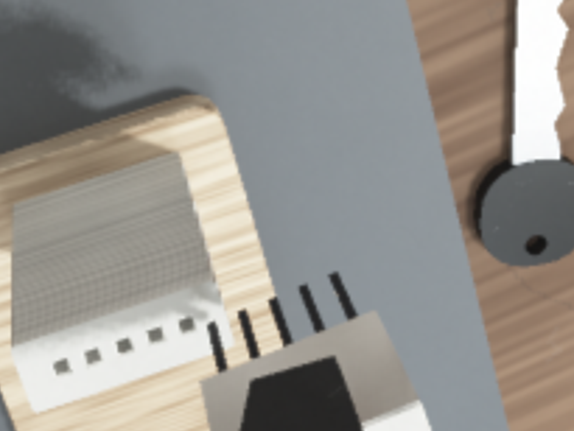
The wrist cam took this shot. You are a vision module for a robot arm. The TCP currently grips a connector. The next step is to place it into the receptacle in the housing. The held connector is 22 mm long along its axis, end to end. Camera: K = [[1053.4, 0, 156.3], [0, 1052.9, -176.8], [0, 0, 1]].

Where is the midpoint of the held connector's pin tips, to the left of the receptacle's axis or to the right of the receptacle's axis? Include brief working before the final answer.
Leading end at (273, 301), receptacle at (124, 346)
Gap along the axis ≈ 1.2 mm
Pushed straight in, it lands at (270, 294)
Its miss has a component of 155.0 px right
Scale that way ≈ 9.35 px/mm
Offset = 155.0 / 9.35 = 16.6 mm
So: Right
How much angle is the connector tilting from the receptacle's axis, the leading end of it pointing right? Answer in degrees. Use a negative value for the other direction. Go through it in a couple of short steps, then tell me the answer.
Leading end at (273, 301)
10 mm back along its center line: (296, 367)
If it were straight, that would be at (297, 369)
The difference has a component of 0.5 px left
At about 10.24 px/mm, that's 0.5 / 10.24 = 0.0 mm
Its back end leans asin(0.0 / 10) = 0° that way
So: 0
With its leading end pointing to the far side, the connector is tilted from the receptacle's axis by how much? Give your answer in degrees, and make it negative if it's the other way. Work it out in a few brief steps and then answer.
Leading end at (273, 301)
10 mm back along its center line: (296, 367)
If it were straight, that would be at (297, 369)
The difference has a component of 3.0 px to the near side
At about 8.57 px/mm, that's 3.0 / 8.57 = 0.4 mm
Its back end leans asin(0.4 / 10) = 2° that way, so its leading end points to the far side
So: 2
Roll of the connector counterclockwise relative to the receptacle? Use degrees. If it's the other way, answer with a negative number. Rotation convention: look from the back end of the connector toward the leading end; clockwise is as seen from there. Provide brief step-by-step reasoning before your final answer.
Across its leading end, its midline runs from (207, 328) to (338, 275)
Matched to the receptacle, that would run from (206, 324) to (340, 279)
So it's rolled about 4° counterclockwise
So: 4
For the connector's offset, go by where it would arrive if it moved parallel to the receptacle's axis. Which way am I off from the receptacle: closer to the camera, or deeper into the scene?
Closer to the camera.
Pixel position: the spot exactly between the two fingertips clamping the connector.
(316, 429)
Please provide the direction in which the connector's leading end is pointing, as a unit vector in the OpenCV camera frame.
[-0.11, -0.19, 0.97]
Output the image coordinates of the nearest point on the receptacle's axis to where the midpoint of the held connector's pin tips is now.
(125, 354)
